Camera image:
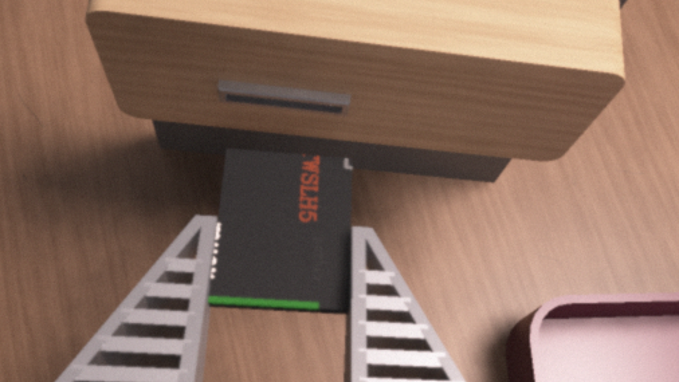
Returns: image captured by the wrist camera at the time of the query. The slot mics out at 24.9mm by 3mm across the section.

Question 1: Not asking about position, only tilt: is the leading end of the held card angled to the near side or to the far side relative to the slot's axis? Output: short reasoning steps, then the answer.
If it were straight, the held card would be seen about 65° from end-on
It's seen about 55° from end-on
Its back end leans 65 - 55 = 10° to the near side, so its leading end points to the far side
Answer: far side

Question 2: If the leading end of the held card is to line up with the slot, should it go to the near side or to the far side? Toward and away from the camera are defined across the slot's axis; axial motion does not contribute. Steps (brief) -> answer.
Leading end at x=289, y=155, slot at x=284, y=103
Gap along the axis ≈ 17.2 mm
Pushed straight in, it lands at x=297, y=78
Its miss has a component of 26.6 px to the near side
Scale that way ≈ 2.47 px/mm
Offset = 26.6 / 2.47 = 10.8 mm
Answer: far side

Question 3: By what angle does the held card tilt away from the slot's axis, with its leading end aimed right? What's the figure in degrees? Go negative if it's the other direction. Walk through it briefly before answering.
Leading end at x=289, y=155
30 mm back along its center line: x=279, y=298
If it were straight, that would be at x=275, y=306
The difference has a component of 3.5 px right
At about 5.71 px/mm, that's 3.5 / 5.71 = 0.6 mm
Its back end leans asin(0.6 / 30) = 1° that way, so its leading end points left
Answer: -1

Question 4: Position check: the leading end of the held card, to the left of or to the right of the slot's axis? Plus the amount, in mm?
2.2 mm right
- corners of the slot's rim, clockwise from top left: x=225, y=93, x=342, y=106, x=341, y=113, x=225, y=100
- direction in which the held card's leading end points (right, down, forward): [0.00, -0.88, 0.48]
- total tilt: 9°
